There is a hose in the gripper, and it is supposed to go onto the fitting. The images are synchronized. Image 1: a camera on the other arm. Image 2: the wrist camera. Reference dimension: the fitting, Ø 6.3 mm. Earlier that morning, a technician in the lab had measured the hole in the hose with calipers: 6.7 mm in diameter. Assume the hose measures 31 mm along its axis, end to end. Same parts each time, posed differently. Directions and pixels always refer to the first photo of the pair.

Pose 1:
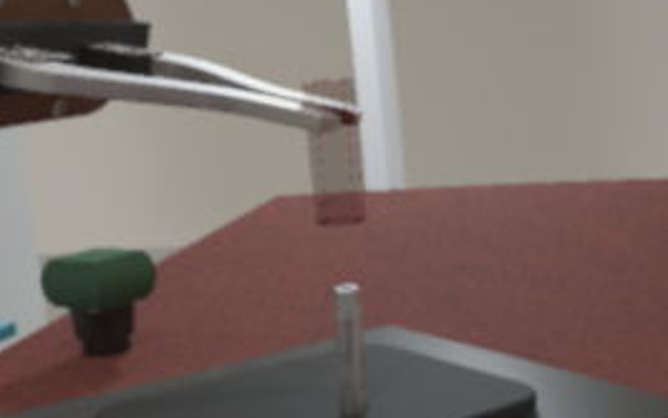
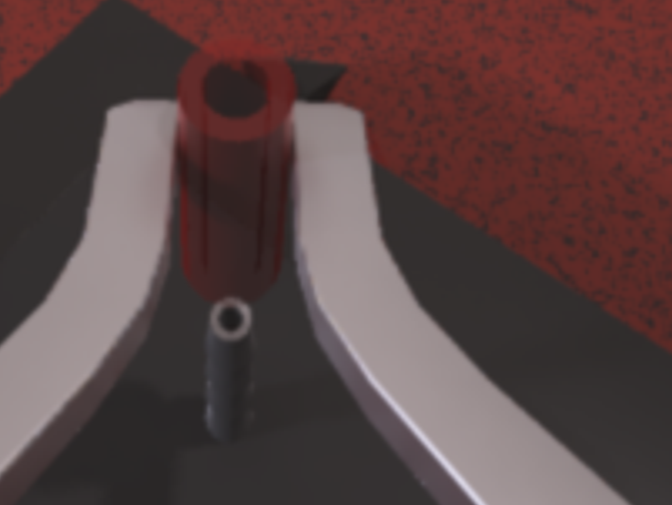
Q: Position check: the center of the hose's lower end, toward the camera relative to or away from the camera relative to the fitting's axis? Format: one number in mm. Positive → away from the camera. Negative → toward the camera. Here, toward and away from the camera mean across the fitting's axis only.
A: 0
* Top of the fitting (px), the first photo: (346, 288)
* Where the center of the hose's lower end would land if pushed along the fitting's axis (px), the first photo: (346, 288)

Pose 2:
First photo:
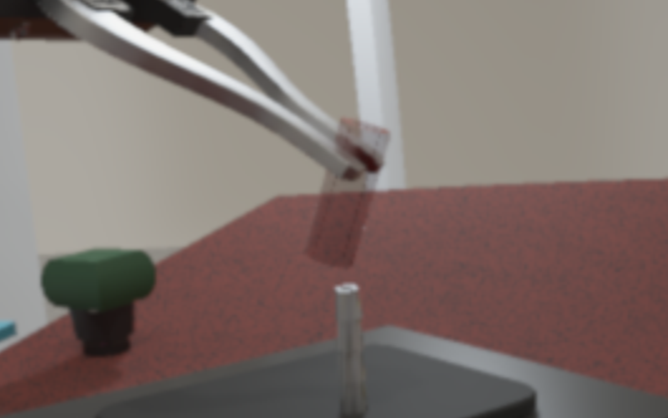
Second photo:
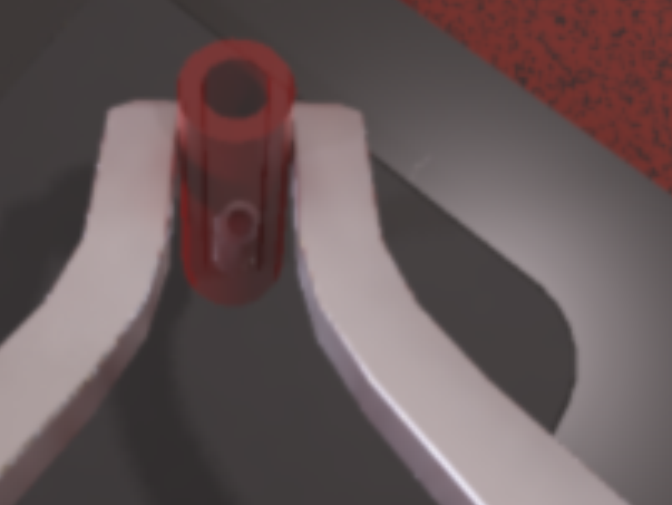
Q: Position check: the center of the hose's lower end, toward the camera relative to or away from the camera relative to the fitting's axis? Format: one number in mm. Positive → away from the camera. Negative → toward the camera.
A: 2
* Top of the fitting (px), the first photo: (346, 288)
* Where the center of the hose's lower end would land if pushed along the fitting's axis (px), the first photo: (329, 287)
